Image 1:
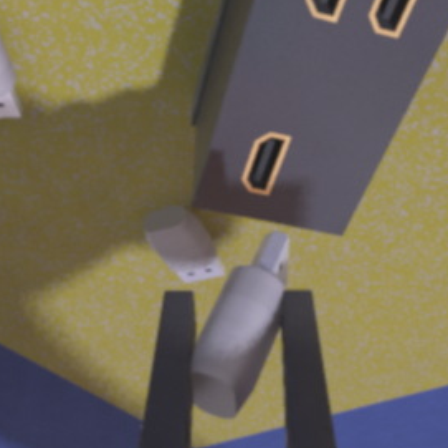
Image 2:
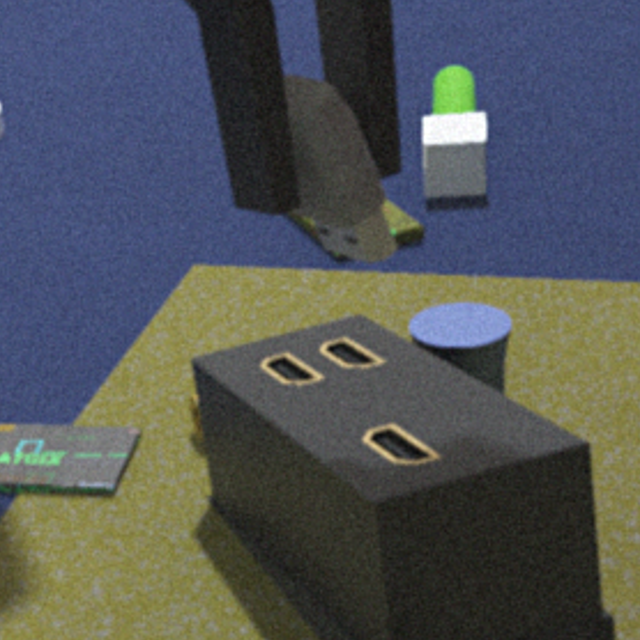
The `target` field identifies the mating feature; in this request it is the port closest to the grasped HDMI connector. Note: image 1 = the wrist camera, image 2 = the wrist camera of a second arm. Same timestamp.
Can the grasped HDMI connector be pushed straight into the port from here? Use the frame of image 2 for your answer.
Not yet. Swing the grasped HDMI connector's back end 13° to the right and 19° further from the camera, pivoting on its tip. Roll it 15° clockwise, as seen from its back end. Shift the grasped HDMI connector 2.6 mm to the right and 5.7 mm nearer to the camera. Then push it straight in.
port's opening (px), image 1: (264, 163)
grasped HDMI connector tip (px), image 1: (276, 255)
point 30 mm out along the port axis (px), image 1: (266, 271)
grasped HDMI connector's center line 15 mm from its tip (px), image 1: (245, 322)
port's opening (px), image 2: (397, 445)
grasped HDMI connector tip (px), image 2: (356, 248)
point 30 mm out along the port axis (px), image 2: (376, 267)
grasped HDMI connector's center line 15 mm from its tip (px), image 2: (325, 173)
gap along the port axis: 31.7 mm
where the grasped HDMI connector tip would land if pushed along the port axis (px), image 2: (378, 433)
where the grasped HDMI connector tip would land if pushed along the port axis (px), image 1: (272, 140)
